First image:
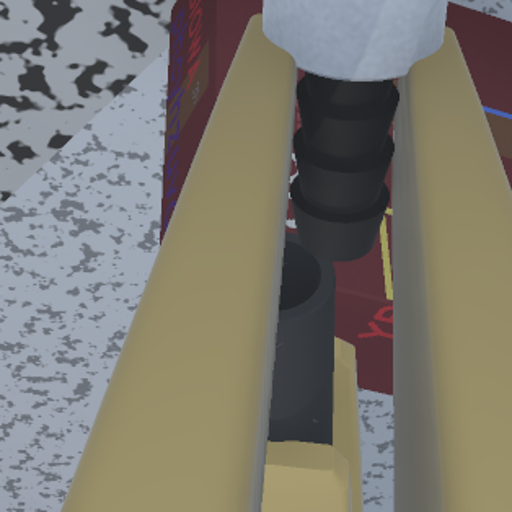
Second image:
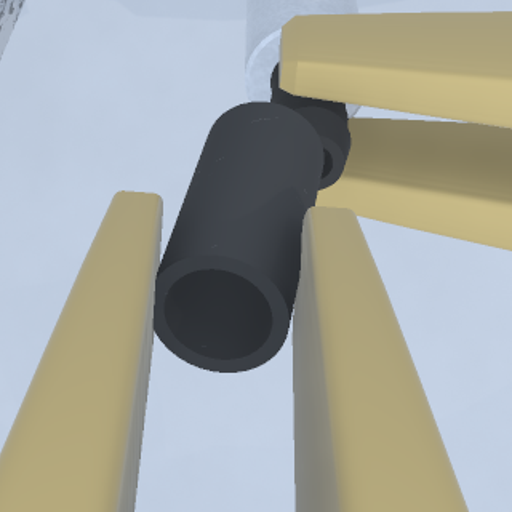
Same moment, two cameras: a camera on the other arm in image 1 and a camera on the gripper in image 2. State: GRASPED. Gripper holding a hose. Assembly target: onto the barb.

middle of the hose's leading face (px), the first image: [273, 274]
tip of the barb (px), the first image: [336, 237]
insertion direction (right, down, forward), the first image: [0.06, -0.91, -0.41]
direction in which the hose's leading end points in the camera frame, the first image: [0.01, -0.84, -0.54]
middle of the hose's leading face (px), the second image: [264, 153]
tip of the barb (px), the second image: [312, 163]
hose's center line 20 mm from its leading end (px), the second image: [238, 244]
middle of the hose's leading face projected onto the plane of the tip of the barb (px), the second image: [264, 112]
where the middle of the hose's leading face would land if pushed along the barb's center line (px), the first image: [278, 194]
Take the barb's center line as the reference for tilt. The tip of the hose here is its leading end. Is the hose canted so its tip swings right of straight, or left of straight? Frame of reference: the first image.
Left
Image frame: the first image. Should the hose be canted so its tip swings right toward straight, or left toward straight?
Right
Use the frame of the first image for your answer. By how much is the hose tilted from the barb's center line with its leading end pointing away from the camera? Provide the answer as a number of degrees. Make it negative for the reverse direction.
-8
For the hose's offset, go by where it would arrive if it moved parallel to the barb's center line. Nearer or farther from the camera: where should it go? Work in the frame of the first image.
nearer
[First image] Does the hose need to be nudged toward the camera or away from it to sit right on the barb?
Toward it
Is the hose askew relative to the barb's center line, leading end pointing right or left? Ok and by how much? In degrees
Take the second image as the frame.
8° right
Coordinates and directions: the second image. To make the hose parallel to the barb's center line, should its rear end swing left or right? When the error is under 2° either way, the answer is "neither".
right
